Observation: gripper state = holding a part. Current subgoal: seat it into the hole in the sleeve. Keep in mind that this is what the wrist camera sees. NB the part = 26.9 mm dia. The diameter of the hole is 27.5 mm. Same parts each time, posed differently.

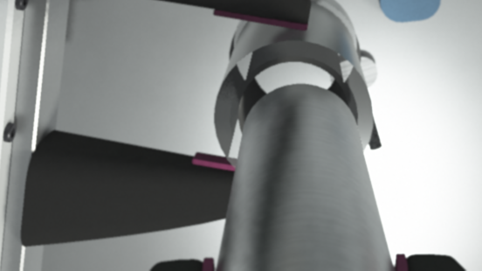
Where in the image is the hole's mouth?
[294, 118]
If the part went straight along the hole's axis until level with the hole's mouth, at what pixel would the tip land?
[300, 123]

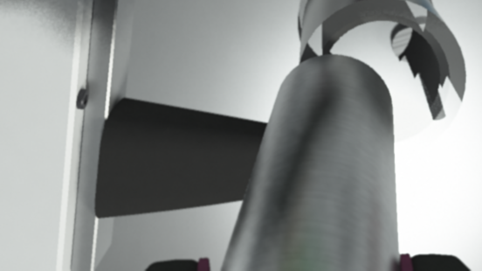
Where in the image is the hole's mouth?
[382, 80]
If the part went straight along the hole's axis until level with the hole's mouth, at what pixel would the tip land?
[334, 104]

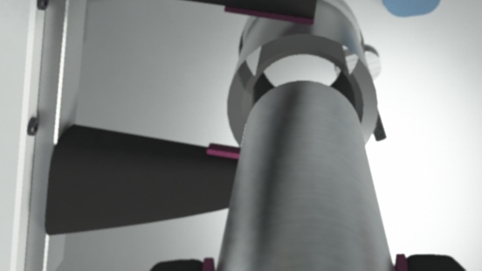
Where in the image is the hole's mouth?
[302, 108]
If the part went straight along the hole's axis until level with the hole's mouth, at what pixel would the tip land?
[302, 108]

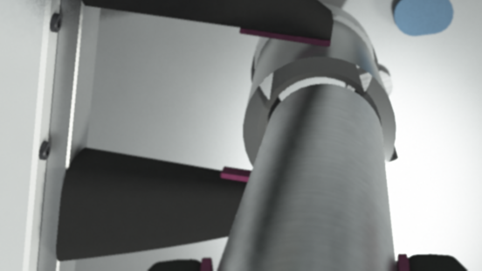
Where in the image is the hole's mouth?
[320, 131]
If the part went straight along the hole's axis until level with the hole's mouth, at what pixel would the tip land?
[322, 117]

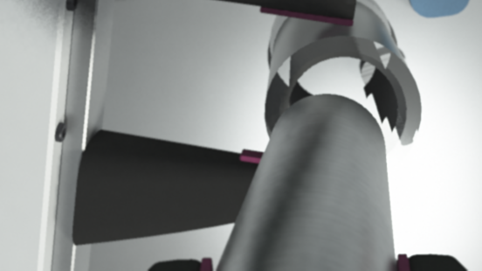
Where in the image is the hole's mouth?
[343, 113]
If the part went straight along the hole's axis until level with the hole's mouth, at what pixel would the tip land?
[326, 131]

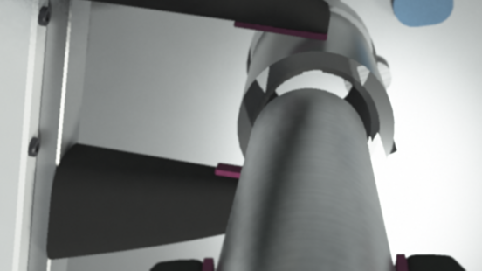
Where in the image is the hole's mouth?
[316, 128]
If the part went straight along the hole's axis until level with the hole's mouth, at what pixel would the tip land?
[308, 127]

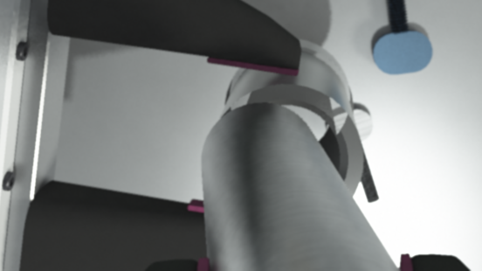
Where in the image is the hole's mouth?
[286, 160]
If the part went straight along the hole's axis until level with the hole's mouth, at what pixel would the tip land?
[262, 142]

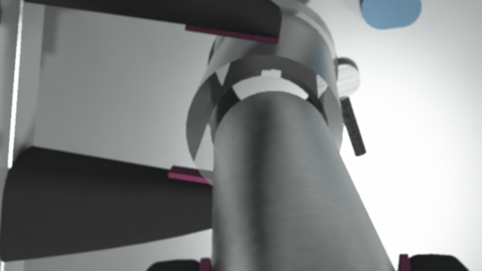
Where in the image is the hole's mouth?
[265, 131]
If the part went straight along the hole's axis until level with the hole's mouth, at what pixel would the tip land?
[273, 128]
